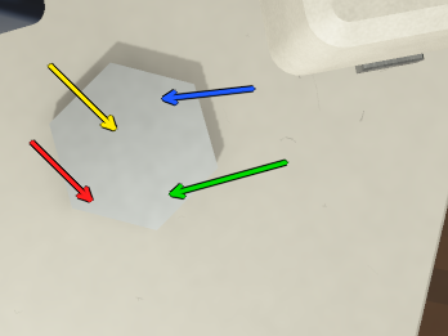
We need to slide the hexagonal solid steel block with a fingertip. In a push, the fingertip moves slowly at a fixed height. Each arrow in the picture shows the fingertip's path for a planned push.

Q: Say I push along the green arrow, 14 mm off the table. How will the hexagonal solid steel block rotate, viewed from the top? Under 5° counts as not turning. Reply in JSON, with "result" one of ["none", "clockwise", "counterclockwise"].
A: {"result": "clockwise"}

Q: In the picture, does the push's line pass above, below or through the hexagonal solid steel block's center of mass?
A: Below it

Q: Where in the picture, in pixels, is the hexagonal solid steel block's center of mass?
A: (132, 146)

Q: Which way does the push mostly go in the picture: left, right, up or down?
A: left

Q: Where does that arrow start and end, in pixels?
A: From (285, 162) to (172, 193)
